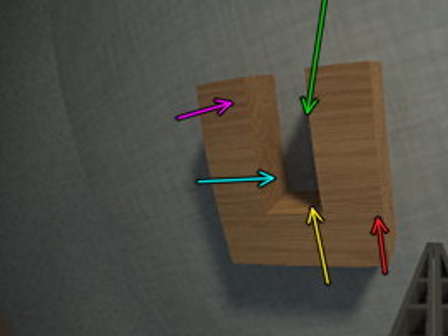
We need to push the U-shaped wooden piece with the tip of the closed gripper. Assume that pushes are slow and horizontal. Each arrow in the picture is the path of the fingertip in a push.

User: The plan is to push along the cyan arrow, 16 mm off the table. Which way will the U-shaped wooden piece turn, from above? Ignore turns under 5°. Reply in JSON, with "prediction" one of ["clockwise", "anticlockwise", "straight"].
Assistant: {"prediction": "straight"}
